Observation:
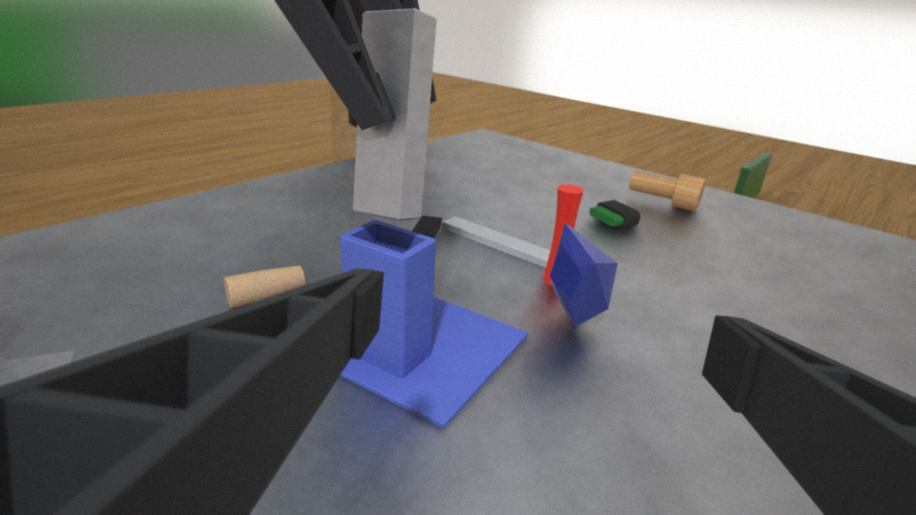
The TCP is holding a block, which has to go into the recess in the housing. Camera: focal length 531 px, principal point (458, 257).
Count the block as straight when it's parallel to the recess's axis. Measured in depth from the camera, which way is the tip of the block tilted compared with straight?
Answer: Toward the camera
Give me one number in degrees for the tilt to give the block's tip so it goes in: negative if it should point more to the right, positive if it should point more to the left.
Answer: -4°
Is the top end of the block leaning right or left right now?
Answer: Right
